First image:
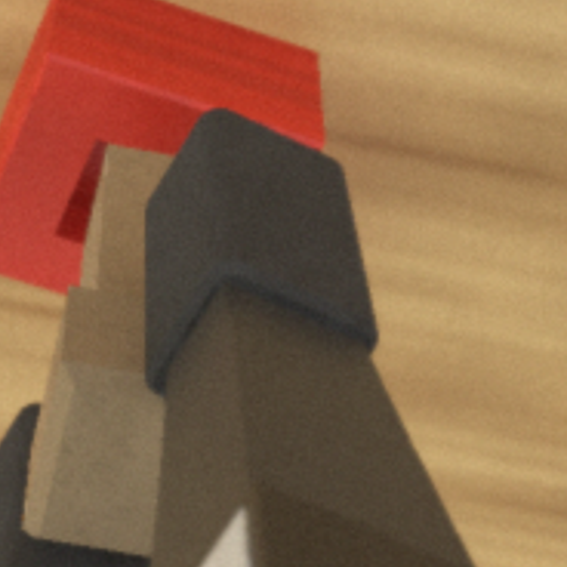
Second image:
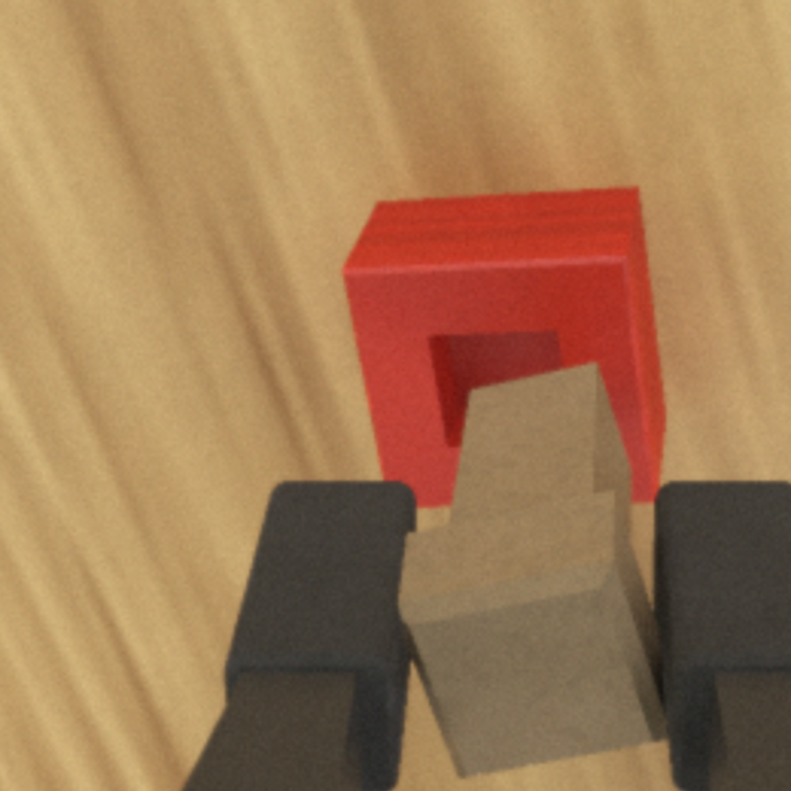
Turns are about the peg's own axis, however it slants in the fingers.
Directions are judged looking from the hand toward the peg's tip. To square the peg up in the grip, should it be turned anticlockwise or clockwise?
clockwise
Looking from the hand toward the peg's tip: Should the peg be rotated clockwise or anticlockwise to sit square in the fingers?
clockwise
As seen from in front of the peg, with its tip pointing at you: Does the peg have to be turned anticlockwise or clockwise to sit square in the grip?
anticlockwise
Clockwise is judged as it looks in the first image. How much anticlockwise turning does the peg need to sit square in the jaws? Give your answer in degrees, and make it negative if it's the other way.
-16
